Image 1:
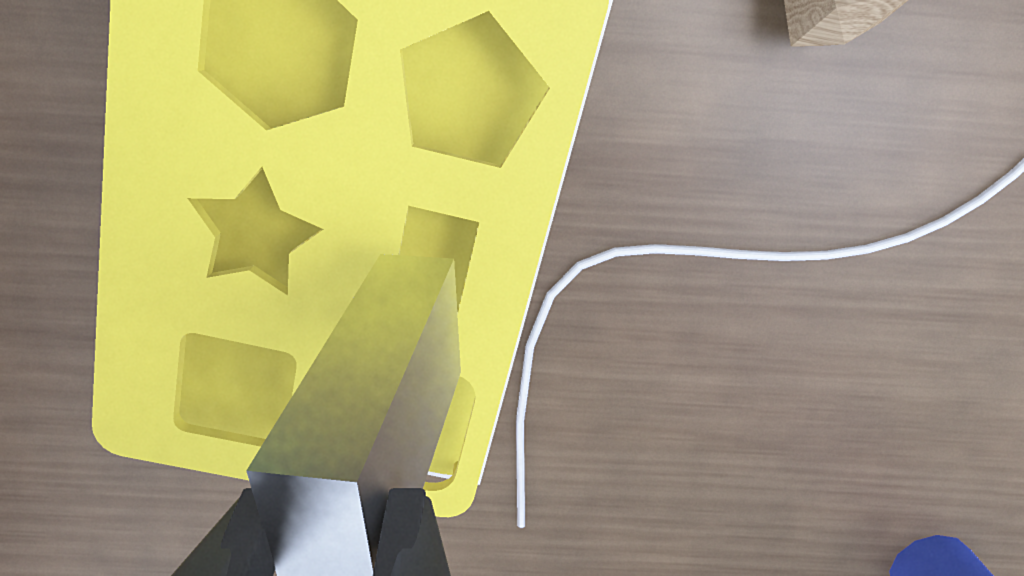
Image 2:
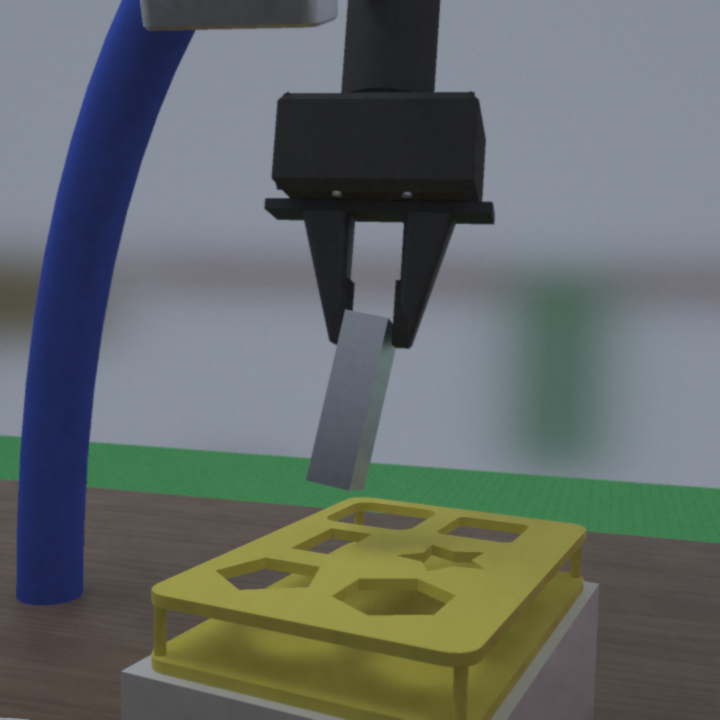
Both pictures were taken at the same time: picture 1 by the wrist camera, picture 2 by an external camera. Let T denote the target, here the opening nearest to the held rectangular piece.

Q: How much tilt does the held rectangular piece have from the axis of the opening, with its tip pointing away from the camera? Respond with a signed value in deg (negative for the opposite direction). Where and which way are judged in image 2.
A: -9
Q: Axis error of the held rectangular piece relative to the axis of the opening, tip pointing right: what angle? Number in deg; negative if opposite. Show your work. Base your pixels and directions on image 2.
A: Tip at x=336, y=485
50 mm back along its center line: x=359, y=384
If it were straight, that would be at x=338, y=382
The difference has a component of 21.0 px right
At about 2.07 px/mm, that's 21.0 / 2.07 = 10.1 mm
Its tail end leans asin(10.1 / 50) = 12° that way, so its tip points left
Answer: -12
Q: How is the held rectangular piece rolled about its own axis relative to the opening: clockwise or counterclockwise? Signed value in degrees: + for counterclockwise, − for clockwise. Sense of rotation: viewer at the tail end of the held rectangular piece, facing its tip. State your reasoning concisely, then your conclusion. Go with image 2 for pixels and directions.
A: Across its tip, its midline runs from x=315, y=480 to x=356, y=490
Matched to the opening, that would run from x=317, y=480 to x=355, y=490
So it's rolled about 14° counterclockwise
Answer: 14
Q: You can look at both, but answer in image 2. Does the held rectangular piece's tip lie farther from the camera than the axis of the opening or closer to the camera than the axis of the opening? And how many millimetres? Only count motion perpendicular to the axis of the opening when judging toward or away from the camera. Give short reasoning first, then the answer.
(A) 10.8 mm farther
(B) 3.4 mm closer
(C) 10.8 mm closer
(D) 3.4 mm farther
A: Image 2: tip at x=336, y=485, opening at x=332, y=541
Image 1: tip at x=422, y=315, opening at x=430, y=274
Let g be the gap along the axis, d the offset away from image 2's camera, and s the offset to the right in image 2
s ≈ 1.1 mm
In image 2 it looks 26.4 mm out along the axis: 0.96 g + 0.27 d = 26.4
In image 1 it looks 12.3 mm out along the axis: 0.34 g + 0.82 d + 0.46 s = 12.3
Solving: g = 26.6 mm, d = 3.4 mm
Answer: D
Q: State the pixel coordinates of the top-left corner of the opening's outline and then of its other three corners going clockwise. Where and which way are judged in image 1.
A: x=408, y=205, x=479, y=222, x=452, y=338, x=384, y=324
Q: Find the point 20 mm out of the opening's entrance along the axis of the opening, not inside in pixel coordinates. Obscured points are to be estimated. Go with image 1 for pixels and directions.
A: x=425, y=296
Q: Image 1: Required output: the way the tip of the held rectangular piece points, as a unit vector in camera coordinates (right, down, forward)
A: [0.15, -0.53, 0.83]
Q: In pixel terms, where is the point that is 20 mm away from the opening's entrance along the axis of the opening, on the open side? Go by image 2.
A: x=333, y=500
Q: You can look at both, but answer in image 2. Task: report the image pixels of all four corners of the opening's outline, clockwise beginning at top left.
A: x=290, y=548, x=331, y=528, x=372, y=534, x=334, y=555
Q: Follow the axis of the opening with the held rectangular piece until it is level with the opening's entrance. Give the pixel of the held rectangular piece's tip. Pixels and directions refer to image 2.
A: x=335, y=539
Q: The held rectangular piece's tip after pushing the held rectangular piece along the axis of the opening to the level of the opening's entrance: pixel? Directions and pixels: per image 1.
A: x=430, y=284
